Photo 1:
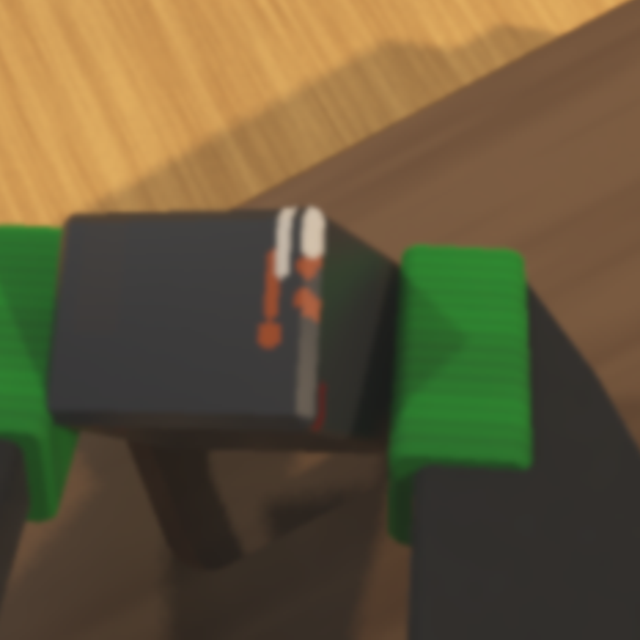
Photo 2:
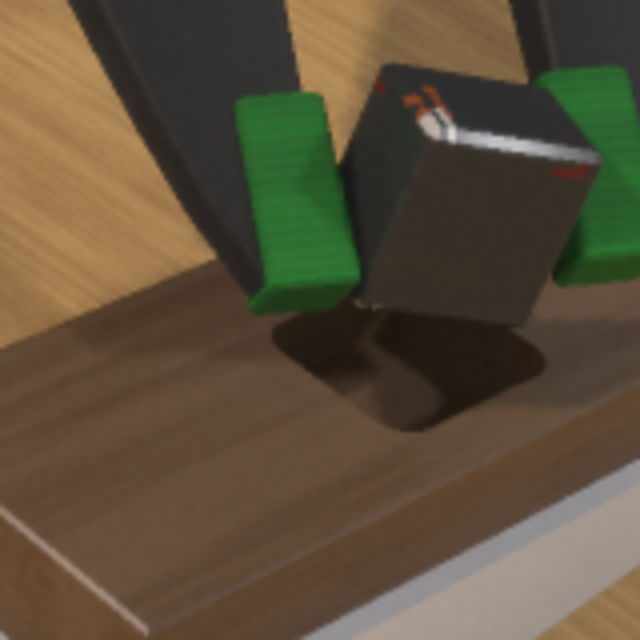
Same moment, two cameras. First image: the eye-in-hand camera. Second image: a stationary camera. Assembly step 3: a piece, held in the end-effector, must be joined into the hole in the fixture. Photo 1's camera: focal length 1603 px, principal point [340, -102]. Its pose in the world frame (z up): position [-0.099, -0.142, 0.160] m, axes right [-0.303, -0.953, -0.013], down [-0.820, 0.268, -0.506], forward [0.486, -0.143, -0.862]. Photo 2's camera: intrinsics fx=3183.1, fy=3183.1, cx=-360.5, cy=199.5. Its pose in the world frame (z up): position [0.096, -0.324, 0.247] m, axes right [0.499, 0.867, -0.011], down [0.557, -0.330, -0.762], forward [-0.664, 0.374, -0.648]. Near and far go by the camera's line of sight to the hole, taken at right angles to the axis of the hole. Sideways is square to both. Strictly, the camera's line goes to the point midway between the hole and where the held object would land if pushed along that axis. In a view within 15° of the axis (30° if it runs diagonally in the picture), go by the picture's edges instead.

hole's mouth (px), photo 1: [274, 396]
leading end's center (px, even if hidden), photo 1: [284, 356]
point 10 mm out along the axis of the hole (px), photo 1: [247, 374]
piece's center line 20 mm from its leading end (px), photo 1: [177, 314]
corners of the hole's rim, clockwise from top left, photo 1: [93, 358], [356, 219], [465, 436], [184, 589]
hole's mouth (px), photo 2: [408, 348]
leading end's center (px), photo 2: [414, 283]
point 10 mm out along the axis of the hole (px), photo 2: [434, 267]
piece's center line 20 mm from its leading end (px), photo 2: [493, 108]
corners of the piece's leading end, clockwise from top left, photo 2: [315, 238], [467, 261], [514, 328], [358, 306]
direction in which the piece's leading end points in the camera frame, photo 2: [-0.26, 0.84, 0.48]
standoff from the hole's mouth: 9 mm
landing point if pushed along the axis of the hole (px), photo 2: [390, 358]
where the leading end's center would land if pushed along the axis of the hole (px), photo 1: [306, 377]
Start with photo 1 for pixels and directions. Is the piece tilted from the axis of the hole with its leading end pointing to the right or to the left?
right
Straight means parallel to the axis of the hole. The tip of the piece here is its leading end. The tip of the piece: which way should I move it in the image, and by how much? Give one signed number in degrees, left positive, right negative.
9°
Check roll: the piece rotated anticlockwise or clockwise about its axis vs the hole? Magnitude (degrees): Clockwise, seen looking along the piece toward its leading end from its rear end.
clockwise, 29°
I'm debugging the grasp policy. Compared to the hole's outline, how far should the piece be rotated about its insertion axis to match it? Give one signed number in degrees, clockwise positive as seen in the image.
-29°
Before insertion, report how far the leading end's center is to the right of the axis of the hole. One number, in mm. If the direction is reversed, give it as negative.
3
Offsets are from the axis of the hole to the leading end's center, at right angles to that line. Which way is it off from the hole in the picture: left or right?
Right
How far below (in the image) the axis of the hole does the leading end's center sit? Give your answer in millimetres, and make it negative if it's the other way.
-1
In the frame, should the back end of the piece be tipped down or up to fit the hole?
up
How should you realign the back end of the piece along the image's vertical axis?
Tilt it up
